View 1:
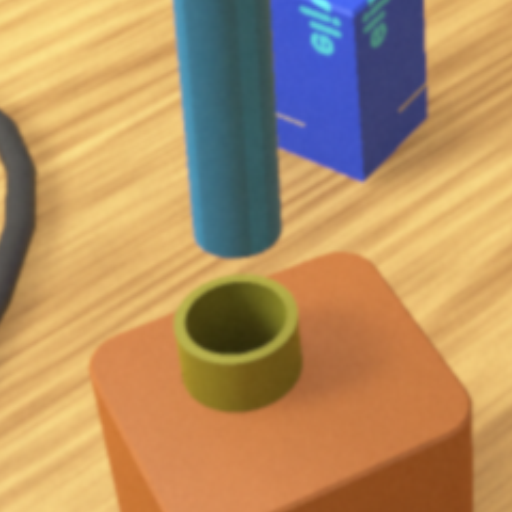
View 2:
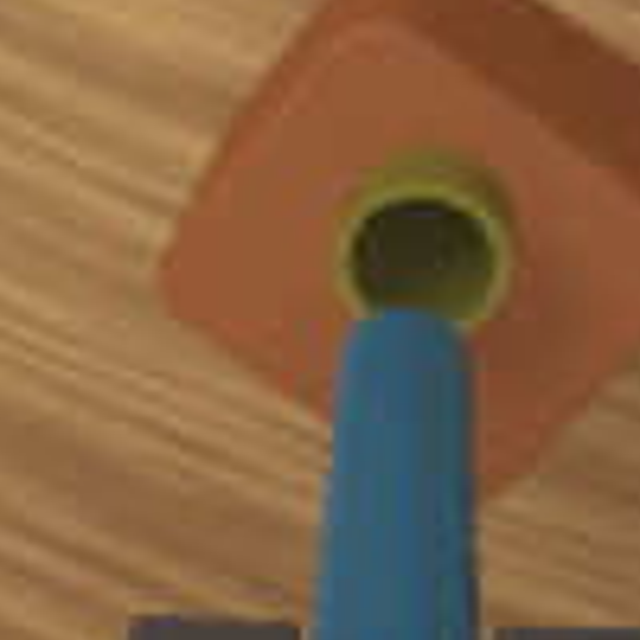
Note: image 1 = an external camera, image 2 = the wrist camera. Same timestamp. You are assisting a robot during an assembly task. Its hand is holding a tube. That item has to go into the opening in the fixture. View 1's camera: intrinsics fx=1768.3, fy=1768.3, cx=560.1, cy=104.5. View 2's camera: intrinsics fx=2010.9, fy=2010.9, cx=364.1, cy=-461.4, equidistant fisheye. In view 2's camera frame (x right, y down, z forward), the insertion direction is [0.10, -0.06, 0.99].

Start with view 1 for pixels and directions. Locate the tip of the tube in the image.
(238, 230)
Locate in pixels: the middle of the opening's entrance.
(235, 317)
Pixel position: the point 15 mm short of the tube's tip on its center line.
(230, 122)
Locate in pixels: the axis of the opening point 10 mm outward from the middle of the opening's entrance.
(227, 257)
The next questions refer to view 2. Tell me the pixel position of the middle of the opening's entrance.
(421, 263)
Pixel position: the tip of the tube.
(404, 366)
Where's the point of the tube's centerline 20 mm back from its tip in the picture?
(400, 501)
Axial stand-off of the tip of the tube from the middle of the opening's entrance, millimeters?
15.1 mm
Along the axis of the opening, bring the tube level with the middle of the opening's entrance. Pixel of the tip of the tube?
(420, 284)
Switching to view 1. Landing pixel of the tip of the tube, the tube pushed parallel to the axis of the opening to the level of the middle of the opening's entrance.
(249, 323)
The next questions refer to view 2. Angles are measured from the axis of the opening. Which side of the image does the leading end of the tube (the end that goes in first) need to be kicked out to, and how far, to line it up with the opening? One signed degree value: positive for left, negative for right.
-4°
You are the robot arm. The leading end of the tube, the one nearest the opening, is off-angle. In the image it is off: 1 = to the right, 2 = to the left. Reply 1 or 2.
2
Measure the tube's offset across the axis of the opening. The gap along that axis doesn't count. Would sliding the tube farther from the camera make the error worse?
Yes
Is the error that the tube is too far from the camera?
Yes
